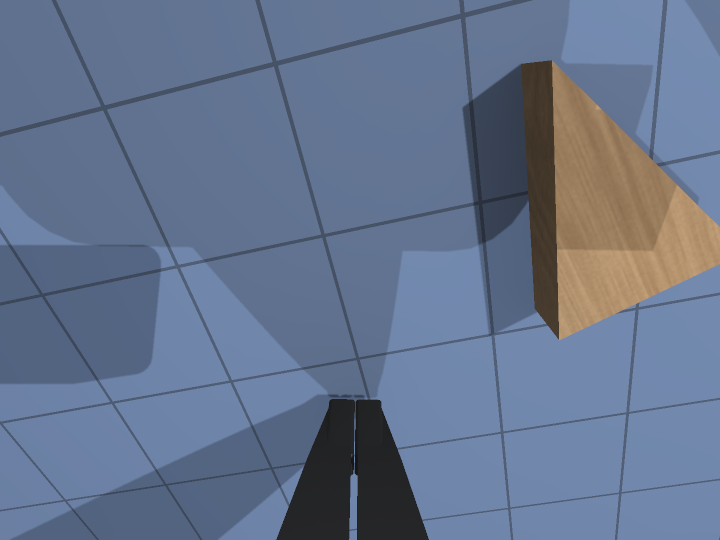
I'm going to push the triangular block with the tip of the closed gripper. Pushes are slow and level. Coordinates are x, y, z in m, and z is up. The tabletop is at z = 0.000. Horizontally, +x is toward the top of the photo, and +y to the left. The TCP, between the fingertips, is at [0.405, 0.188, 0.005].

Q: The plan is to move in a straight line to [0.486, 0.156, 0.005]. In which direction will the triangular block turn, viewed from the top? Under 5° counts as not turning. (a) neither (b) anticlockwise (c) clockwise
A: c

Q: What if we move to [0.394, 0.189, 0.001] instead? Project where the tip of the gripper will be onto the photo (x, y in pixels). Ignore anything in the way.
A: [354, 427]

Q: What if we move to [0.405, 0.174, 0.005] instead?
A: [411, 408]
